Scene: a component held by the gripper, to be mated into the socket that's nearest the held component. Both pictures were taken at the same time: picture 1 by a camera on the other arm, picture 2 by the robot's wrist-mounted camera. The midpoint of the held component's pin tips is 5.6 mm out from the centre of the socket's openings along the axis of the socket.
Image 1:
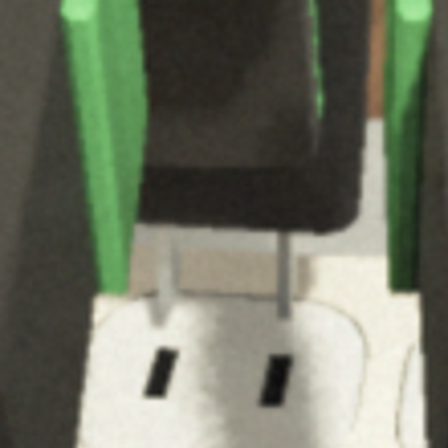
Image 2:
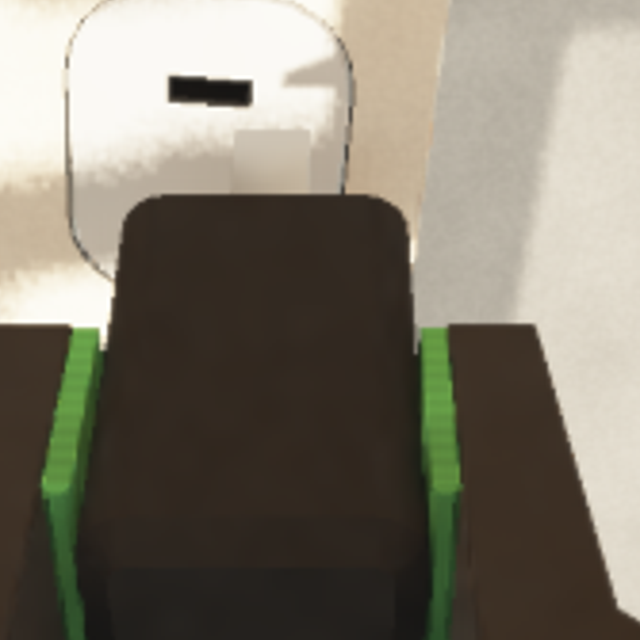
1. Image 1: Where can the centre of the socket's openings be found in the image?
x=218, y=376
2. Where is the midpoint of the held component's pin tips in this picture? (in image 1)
x=228, y=298
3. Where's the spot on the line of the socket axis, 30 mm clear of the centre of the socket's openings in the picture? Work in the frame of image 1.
x=188, y=164
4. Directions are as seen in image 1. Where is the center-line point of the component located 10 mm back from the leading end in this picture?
x=227, y=230
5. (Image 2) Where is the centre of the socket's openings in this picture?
x=207, y=156
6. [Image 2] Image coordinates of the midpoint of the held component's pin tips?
x=274, y=196
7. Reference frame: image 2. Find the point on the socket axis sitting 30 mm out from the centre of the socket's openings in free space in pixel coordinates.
x=185, y=349
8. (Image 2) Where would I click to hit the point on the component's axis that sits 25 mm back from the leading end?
x=267, y=384
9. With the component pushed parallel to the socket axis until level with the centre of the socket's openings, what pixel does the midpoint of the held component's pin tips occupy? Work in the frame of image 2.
x=275, y=164
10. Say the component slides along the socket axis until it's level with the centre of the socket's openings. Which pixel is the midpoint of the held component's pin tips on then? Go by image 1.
x=233, y=334
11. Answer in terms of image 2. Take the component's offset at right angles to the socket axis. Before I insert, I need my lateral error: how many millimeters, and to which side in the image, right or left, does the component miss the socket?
6.2 mm, right
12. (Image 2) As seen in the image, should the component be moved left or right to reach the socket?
Left
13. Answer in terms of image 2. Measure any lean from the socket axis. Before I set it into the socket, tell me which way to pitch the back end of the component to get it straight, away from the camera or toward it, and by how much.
Toward the camera by 5°
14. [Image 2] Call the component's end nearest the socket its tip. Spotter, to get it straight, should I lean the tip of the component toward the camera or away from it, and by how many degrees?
Away from the camera, 5°
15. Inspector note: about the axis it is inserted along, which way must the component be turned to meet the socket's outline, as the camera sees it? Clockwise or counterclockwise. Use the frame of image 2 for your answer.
clockwise
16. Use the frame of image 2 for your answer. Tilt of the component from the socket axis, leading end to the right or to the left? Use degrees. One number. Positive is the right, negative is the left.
-1
